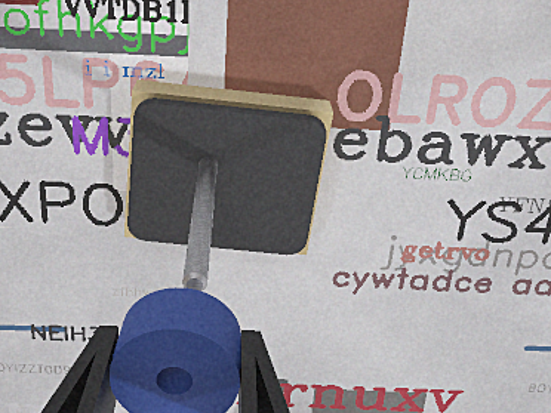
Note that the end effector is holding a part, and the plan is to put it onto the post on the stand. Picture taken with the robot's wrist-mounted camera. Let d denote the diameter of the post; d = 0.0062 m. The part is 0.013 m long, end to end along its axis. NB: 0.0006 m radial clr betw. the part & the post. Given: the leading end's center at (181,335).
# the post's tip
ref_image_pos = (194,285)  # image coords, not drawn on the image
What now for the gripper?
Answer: Move the part 2 mm right and 2 mm to the near side. Then slide it straight on.
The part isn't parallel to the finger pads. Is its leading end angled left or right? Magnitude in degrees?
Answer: 1° right
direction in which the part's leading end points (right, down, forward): [0.02, -0.36, 0.93]
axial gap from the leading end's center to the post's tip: 15 mm
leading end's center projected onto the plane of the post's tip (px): (187,291)
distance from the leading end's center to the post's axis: 3 mm
